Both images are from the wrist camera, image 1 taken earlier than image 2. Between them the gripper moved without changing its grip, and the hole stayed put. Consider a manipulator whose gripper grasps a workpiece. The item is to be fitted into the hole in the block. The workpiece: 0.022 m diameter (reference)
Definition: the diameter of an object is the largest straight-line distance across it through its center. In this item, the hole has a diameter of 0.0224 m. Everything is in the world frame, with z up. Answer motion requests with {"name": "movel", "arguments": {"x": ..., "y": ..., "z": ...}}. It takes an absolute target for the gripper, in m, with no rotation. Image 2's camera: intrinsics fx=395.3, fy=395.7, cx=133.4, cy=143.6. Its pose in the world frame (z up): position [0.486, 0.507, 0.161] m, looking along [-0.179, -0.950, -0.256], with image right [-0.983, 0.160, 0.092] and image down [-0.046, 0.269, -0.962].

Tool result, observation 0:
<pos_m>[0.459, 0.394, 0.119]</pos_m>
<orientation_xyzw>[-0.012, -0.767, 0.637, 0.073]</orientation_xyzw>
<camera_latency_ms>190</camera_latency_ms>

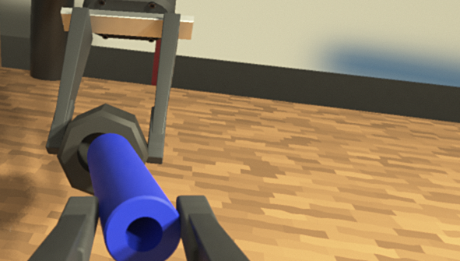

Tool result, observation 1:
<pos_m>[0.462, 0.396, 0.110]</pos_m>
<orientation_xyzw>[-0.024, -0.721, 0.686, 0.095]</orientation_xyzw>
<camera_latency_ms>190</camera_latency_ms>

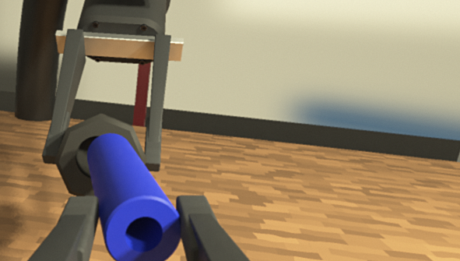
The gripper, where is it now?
[0.462, 0.396, 0.110]

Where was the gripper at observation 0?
[0.459, 0.394, 0.119]
